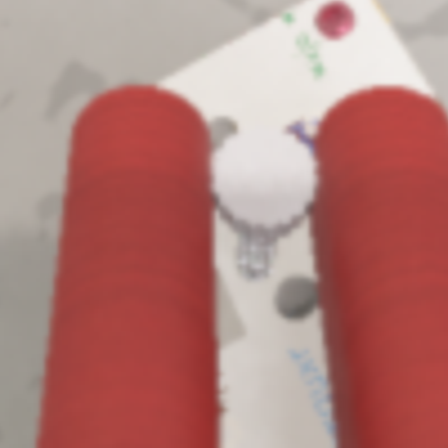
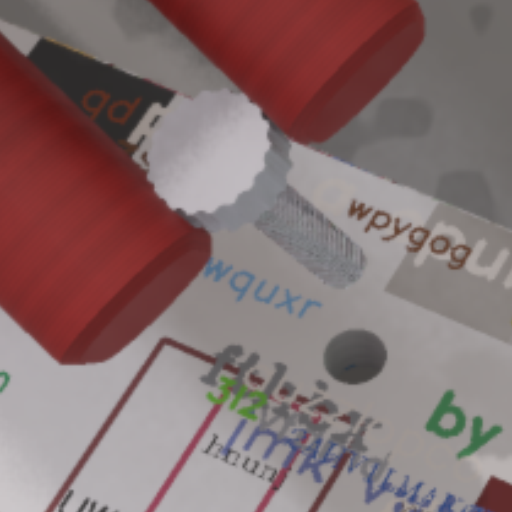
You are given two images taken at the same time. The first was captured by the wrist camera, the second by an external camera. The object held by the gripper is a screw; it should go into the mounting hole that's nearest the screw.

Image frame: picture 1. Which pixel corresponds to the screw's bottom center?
(254, 263)
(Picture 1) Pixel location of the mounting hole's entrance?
(296, 297)
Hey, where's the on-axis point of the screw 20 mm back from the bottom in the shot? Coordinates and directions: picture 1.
(263, 186)
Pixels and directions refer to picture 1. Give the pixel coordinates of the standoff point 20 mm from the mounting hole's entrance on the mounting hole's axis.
(238, 214)
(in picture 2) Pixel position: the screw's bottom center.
(343, 265)
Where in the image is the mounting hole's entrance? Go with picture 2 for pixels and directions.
(355, 356)
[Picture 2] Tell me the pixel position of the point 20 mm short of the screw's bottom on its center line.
(224, 165)
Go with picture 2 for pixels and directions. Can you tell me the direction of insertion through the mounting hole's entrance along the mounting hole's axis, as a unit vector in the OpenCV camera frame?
[-0.03, 0.52, 0.86]
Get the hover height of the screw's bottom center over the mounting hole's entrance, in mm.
11 mm
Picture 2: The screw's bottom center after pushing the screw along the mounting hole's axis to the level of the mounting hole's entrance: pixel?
(357, 339)
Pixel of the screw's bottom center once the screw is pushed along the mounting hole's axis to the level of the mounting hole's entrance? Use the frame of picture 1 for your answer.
(286, 309)
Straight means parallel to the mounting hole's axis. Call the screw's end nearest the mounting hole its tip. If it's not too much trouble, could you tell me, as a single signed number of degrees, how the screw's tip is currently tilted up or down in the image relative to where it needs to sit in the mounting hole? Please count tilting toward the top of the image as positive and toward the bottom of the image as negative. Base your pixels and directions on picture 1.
+6°
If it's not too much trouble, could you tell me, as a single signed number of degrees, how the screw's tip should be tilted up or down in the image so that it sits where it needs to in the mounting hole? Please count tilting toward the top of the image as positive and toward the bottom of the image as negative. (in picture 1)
-6°
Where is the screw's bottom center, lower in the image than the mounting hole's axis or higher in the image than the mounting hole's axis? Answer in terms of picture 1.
Lower
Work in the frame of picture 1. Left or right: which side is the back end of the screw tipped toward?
Right
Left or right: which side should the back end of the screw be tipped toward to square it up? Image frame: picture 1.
Left
